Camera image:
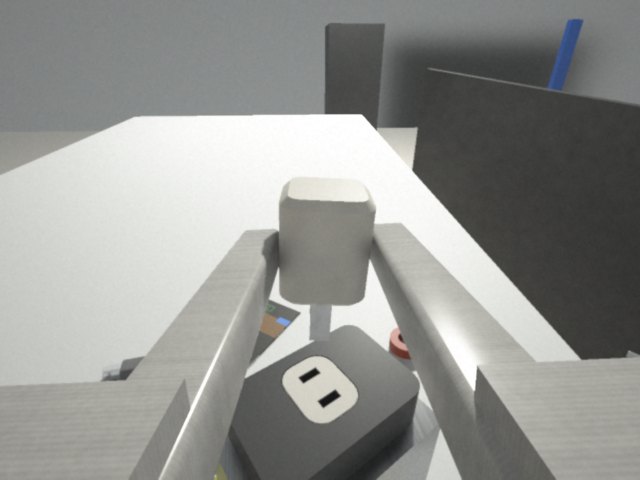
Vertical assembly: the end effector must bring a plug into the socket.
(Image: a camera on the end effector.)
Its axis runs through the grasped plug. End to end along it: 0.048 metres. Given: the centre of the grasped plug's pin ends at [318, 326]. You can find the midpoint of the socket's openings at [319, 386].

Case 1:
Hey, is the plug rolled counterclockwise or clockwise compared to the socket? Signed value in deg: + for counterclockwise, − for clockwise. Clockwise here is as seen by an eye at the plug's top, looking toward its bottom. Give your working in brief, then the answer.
Across its bottom, its midline runs from [309, 326] to [328, 326]
Matched to the socket, that would run from [311, 329] to [326, 322]
So it's rolled about 35° clockwise
Final answer: -35

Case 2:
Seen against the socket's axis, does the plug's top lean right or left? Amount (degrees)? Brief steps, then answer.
Bottom at [318, 326]
30 mm back along its center line: [323, 246]
If it were straight, that would be at [318, 248]
The difference has a component of 5.1 px right
At about 3.44 px/mm, that's 5.1 / 3.44 = 1.5 mm
Its top leans asin(1.5 / 30) = 3° that way, so its bottom points left
Final answer: Right, 3°

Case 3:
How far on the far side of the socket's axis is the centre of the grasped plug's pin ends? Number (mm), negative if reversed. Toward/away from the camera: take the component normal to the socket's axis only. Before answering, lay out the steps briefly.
Bottom at [318, 326], socket at [319, 386]
Gap along the axis ≈ 31.0 mm
Pushed straight in, it lands at [318, 388]
Its miss has a component of 1.9 px closer to the camera
Scale that way ≈ 2.29 px/mm
Offset = 1.9 / 2.29 = 0.8 mm
Final answer: -0.8

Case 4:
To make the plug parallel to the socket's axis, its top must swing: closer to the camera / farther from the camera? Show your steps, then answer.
Bottom at [318, 326]
30 mm back along its center line: [323, 246]
If it were straight, that would be at [318, 248]
The difference has a component of 2.2 px farther from the camera
At about 1.75 px/mm, that's 2.2 / 1.75 = 1.3 mm
Its top leans asin(1.3 / 30) = 2° that way, so its bottom points closer to the camera
Final answer: Closer

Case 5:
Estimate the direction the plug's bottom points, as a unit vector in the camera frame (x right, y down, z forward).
[-0.05, 0.89, 0.45]

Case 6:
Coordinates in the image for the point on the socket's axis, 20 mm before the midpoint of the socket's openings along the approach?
[319, 348]
